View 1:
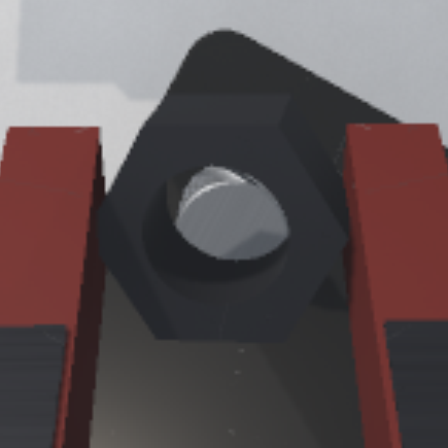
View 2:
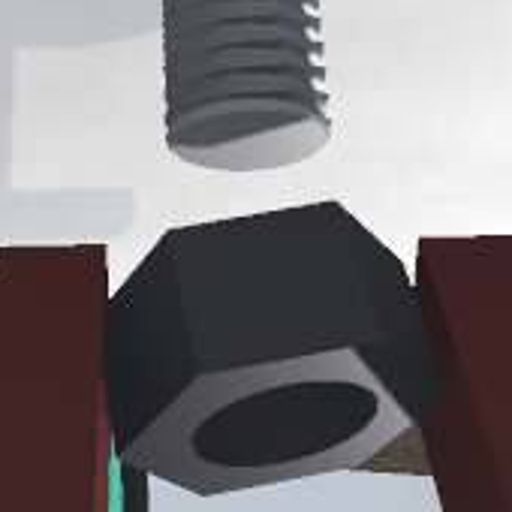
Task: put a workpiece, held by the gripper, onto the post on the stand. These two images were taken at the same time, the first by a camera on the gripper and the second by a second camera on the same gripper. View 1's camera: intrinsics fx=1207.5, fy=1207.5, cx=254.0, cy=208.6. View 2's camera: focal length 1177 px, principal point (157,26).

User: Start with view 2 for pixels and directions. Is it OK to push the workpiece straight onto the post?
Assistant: Not yet. Swing the workpiece's tail end 10° left and 13° away from the camera, pivoting on its leading end. Shift the workpiece 0.9 mm right and 8.4 mm toward the camera. Then guide it straight on.
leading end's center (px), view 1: (233,197)
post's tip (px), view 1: (231,239)
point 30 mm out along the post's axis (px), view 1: (233,268)
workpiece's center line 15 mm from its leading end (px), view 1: (217,232)
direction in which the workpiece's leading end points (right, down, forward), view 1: [0.13, -0.34, 0.93]
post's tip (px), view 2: (248,142)
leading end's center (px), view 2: (249,287)
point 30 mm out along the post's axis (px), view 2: (264,407)
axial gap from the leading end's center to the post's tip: 14.8 mm
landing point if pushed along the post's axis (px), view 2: (242,169)
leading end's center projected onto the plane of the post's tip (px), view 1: (232,187)
